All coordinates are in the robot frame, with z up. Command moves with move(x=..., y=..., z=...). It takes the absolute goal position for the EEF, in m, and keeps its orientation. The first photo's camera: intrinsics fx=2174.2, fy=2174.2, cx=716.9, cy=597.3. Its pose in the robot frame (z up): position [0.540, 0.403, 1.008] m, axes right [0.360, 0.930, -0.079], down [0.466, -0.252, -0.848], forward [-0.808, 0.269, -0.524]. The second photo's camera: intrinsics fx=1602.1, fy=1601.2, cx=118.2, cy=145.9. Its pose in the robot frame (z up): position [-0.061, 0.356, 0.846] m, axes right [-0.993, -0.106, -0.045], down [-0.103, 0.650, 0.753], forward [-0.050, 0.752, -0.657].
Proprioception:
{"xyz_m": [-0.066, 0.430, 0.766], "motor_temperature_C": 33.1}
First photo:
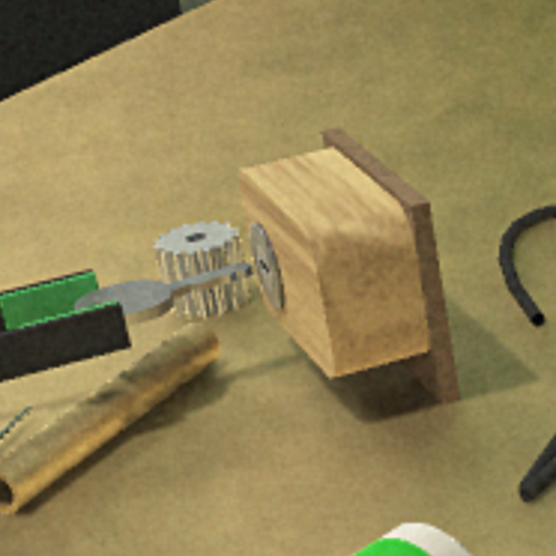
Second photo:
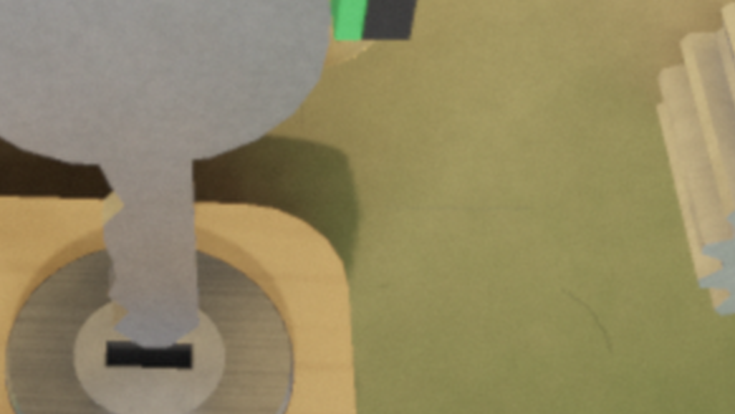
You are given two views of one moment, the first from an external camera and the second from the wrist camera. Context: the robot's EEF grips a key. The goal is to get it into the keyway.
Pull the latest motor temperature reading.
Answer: 33.1 C

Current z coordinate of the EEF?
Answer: 0.766

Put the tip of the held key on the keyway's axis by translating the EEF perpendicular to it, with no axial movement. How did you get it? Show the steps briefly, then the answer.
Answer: Now at [-0.066, 0.430, 0.766]
Move by [0.001, 0.000, 0.000]
x: -0.066 + 0.001 = -0.065
y: 0.430 + 0.000 = 0.430
z: 0.766 + 0.000 = 0.766
Answer: move(x=-0.065, y=0.430, z=0.766)
